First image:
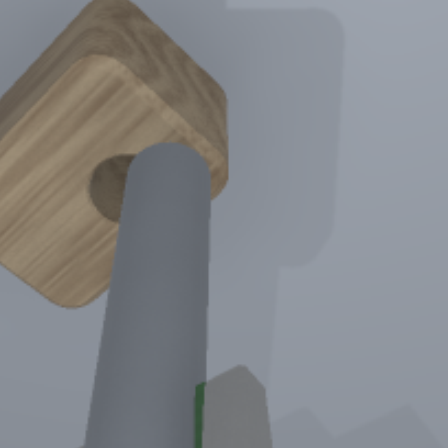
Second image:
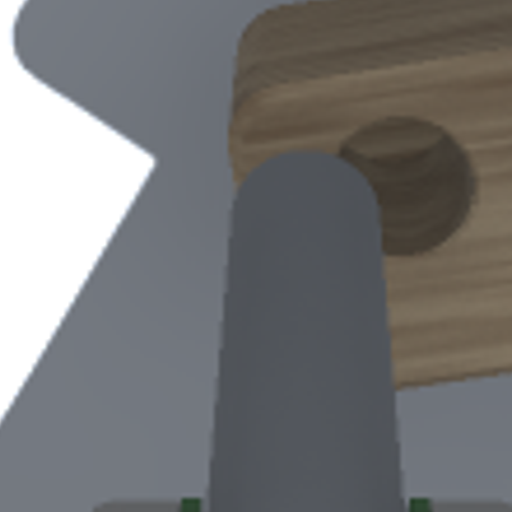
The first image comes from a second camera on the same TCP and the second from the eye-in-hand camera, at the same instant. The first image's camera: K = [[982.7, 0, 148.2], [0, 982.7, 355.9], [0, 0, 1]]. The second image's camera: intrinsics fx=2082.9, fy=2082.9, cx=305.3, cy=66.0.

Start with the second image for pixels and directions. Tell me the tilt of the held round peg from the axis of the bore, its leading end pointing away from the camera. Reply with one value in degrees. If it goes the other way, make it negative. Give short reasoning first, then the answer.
If it were straight, the held round peg would be seen about 22° from end-on
It's seen about 23° from end-on
Its rear end leans 23 - 22 = 1° further from the camera, so its leading end points nearer to the camera
Answer: -1
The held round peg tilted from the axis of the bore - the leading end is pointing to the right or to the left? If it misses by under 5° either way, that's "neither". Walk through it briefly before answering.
Leading end at (305, 219)
50 mm back along its center line: (305, 455)
If it were straight, that would be at (305, 445)
The difference has a component of 0.5 px to the left
At about 11.83 px/mm, that's 0.5 / 11.83 = 0.0 mm
Its rear end leans asin(0.0 / 50) = 0° that way
Answer: neither
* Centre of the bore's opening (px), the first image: (129, 192)
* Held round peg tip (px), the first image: (168, 180)
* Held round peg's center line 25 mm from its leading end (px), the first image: (162, 253)
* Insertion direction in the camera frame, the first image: [0.05, -0.65, 0.76]
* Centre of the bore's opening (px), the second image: (401, 190)
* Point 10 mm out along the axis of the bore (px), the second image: (405, 225)
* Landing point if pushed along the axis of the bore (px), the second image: (305, 195)
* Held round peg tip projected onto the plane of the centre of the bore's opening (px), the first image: (170, 162)
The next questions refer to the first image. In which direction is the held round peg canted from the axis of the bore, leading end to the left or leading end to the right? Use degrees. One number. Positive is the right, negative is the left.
1
